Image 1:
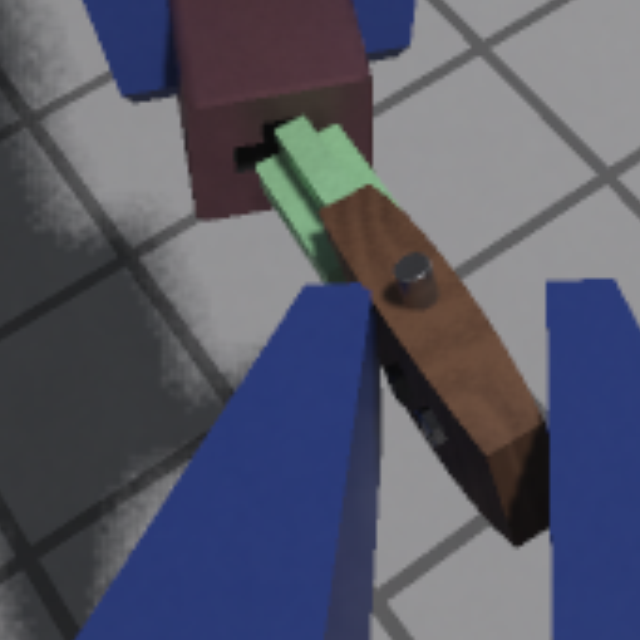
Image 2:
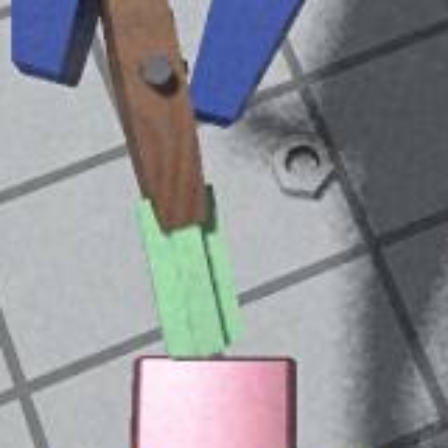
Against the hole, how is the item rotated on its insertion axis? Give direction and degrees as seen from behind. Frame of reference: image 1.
Anticlockwise 10°
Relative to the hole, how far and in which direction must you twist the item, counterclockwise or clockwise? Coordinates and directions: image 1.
Twist it 10° clockwise.
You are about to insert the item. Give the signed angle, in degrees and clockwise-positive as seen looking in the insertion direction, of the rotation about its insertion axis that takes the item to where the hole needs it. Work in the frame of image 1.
+10°
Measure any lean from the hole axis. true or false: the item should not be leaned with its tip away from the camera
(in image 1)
true
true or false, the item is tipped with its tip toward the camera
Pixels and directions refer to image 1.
false
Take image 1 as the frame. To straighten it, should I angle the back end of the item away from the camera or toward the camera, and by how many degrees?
Away from the camera, 14 degrees
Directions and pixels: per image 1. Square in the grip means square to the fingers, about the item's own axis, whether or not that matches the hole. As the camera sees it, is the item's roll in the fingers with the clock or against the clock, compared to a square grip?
against the clock
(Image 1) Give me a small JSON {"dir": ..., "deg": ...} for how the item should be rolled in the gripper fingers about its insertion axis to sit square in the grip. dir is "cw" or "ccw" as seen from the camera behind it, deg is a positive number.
{"dir": "cw", "deg": 12}
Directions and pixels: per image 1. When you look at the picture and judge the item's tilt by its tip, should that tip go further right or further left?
The tip should go further right.
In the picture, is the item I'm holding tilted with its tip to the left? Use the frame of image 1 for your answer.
Yes
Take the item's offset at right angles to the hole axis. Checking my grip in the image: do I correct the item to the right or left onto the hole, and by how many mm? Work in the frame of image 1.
Left, 1.2 mm
